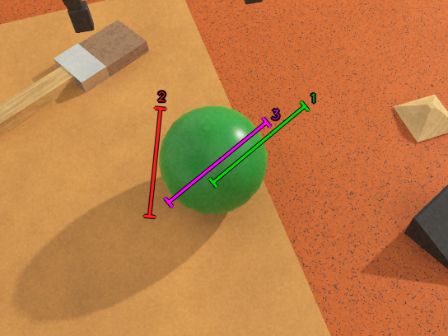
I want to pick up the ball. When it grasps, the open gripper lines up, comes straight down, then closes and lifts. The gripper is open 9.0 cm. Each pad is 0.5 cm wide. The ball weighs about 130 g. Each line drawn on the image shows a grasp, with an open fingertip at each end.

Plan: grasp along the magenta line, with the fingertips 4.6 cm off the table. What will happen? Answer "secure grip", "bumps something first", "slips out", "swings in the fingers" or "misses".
secure grip
